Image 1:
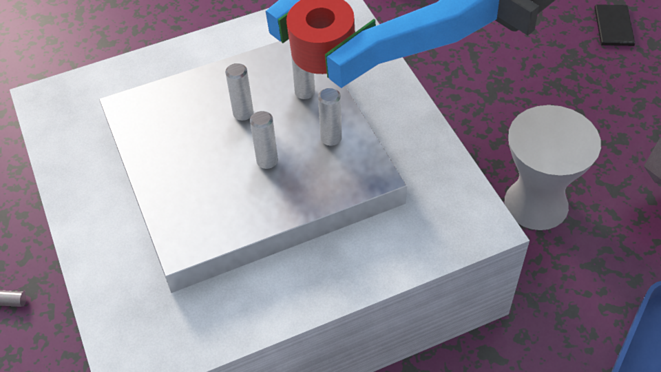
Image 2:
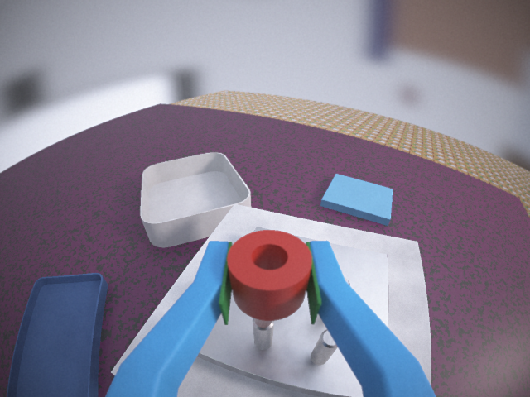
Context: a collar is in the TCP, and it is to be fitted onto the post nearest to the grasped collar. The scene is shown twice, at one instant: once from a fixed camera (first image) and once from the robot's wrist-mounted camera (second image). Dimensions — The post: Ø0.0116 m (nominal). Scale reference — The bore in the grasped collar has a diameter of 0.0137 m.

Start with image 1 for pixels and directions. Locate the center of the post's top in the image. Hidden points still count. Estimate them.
(329, 94)

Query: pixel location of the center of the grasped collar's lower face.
(323, 50)

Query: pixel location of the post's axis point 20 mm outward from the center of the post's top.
(328, 66)

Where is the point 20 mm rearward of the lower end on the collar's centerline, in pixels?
(320, 20)

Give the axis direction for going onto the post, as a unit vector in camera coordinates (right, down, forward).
[0.03, 0.60, 0.80]

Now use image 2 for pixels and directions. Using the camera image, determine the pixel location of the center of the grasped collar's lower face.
(269, 290)

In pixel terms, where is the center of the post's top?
(263, 319)

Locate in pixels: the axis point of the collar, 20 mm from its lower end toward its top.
(269, 258)

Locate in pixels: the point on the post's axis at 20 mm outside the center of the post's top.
(263, 301)

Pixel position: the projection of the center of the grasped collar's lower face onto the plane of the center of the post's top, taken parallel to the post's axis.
(268, 319)

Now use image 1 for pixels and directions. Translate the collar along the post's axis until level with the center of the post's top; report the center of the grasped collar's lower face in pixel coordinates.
(325, 92)

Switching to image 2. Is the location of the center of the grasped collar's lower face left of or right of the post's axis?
right

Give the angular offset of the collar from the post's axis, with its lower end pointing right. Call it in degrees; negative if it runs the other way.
0

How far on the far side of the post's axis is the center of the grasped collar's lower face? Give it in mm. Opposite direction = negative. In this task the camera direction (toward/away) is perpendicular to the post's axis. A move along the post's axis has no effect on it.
0.2
